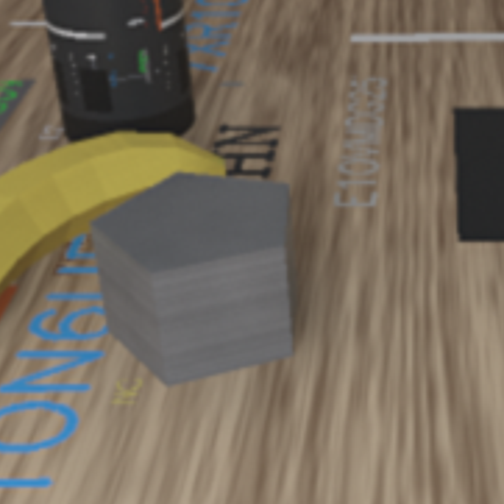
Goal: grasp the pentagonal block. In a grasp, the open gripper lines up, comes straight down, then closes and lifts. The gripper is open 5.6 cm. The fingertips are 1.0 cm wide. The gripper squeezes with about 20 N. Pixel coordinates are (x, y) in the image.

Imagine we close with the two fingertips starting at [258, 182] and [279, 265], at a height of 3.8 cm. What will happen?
It's held firmly, and lifts cleanly.
